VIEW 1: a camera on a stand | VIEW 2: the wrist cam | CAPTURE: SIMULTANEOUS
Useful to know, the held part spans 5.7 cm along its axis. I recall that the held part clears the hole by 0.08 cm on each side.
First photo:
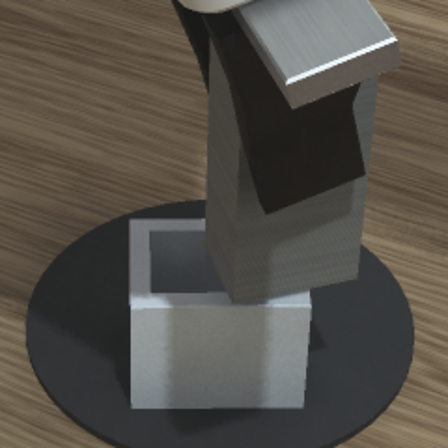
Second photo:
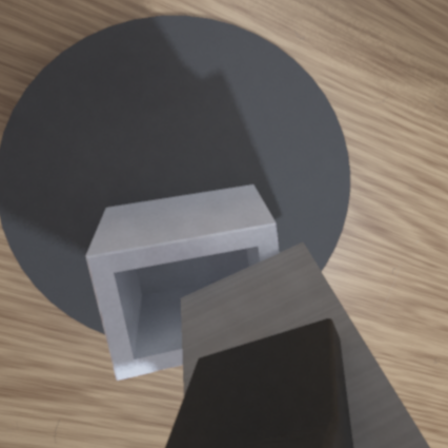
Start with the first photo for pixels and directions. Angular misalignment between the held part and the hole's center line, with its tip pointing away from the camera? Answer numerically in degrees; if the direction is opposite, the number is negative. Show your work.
Tip at [280, 262]
10 mm back along its center line: [282, 227]
If it were straight, that would be at [282, 226]
The difference has a component of 1.0 px toward the camera
At about 2.99 px/mm, that's 1.0 / 2.99 = 0.3 mm
Its rear end leans asin(0.3 / 10) = 2° that way, so its tip points away from the camera
So: 2
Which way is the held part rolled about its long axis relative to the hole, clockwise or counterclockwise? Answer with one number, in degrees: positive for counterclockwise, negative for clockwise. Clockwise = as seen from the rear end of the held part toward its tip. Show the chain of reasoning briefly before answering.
Across its tip, its midline runs from [218, 274] to [340, 249]
Matched to the hole, that would run from [215, 262] to [345, 261]
So it's rolled about 16° counterclockwise
So: 16
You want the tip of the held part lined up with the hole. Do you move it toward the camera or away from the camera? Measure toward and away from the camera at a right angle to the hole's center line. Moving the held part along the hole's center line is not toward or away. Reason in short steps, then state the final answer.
The first photo: tip at [280, 262], hole at [217, 260]
The second photo: tip at [259, 304], hole at [195, 302]
Let g be the gap along the axis, d the offset away from the first photo's camera, and s the offset to the right in the first photo
s ≈ 13.5 mm
In the first photo it looks 0.1 mm out along the axis: 0.76 g + 0.65 d - 0.01 s = 0.1
In the second photo it looks 2.3 mm out along the axis: 0.49 g - 0.87 d + 0.01 s = 2.3
Solving: g = 1.6 mm, d = -1.6 mm
So: Away
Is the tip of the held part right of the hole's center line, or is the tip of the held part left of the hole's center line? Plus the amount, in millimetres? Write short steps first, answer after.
Tip at [280, 262], hole at [217, 260]
Gap along the axis ≈ 1.7 mm
Pushed straight in, it lands at [279, 268]
Its miss has a component of 62.2 px right
Scale that way ≈ 4.6 px/mm
Offset = 62.2 / 4.6 = 13.5 mm
So: Right, 13.5 mm
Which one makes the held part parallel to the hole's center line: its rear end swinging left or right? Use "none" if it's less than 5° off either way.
none
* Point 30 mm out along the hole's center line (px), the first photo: [221, 151]
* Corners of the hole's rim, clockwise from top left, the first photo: [149, 230], [282, 229], [289, 291], [150, 293]
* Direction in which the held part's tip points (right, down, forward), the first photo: [0.01, 0.74, 0.68]
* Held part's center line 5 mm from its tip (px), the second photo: [263, 317]
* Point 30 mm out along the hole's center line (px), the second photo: [204, 400]
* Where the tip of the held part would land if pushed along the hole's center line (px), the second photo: [258, 301]
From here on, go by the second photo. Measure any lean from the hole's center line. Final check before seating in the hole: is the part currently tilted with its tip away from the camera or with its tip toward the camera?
It is tilted with its tip 2° toward the camera.
